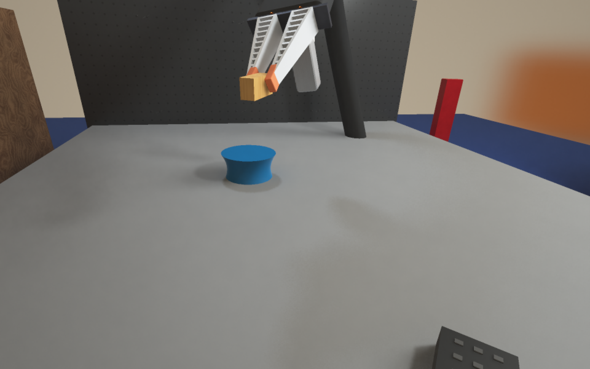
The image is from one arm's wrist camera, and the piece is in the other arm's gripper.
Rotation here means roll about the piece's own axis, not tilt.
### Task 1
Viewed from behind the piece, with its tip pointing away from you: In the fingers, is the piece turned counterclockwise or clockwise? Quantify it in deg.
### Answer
Counterclockwise, 9 deg
